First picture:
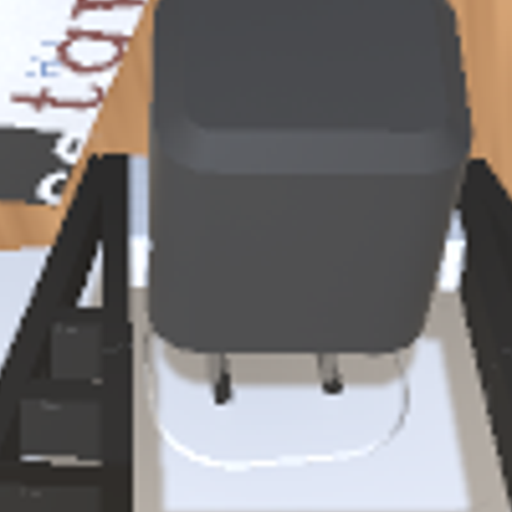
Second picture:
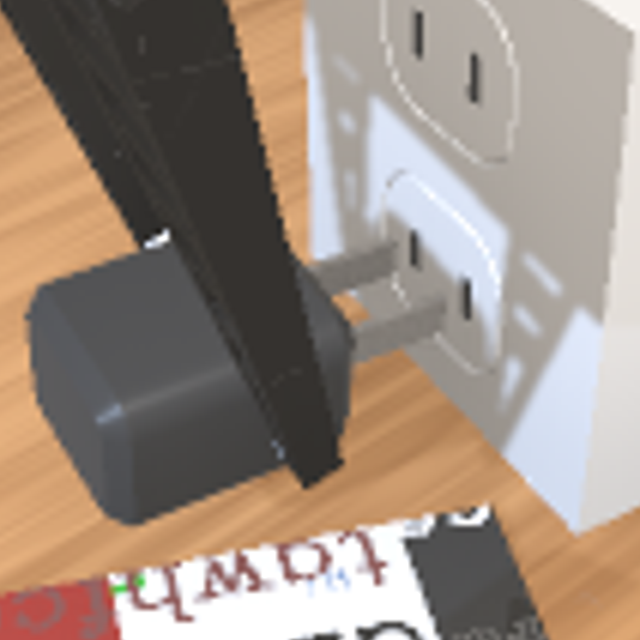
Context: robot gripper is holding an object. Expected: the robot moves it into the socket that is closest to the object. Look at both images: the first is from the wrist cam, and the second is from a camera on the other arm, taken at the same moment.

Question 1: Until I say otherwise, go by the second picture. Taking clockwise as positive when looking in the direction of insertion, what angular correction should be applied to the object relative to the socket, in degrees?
-7°
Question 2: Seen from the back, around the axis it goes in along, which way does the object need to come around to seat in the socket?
Counterclockwise
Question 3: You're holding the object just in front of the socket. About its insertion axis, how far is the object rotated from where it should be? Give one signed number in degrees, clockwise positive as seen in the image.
+7°
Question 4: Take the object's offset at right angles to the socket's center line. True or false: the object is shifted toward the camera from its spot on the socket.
True
